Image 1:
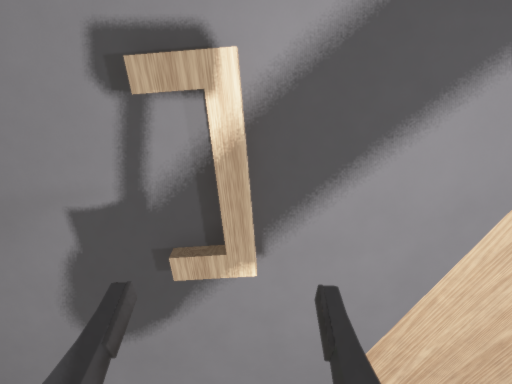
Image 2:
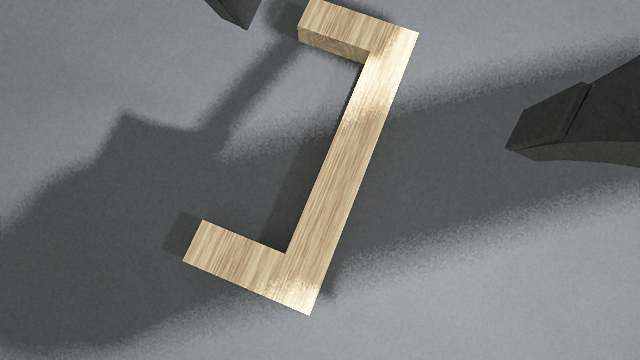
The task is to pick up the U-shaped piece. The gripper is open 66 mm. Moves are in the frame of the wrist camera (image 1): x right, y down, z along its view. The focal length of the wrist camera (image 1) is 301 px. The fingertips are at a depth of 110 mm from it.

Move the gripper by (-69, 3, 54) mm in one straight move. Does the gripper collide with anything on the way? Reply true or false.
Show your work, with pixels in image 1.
Path of the gripper's tip: (225, 290) to (108, 263)
Height above the table: 102 mm to 53 mm
Nothing is in the way.
Answer: false
